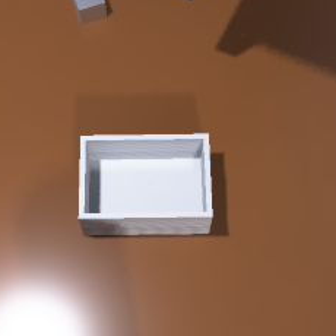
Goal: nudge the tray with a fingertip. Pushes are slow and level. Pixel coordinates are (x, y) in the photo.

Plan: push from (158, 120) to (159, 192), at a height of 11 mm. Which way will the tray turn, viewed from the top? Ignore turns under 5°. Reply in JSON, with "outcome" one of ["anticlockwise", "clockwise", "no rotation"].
{"outcome": "clockwise"}
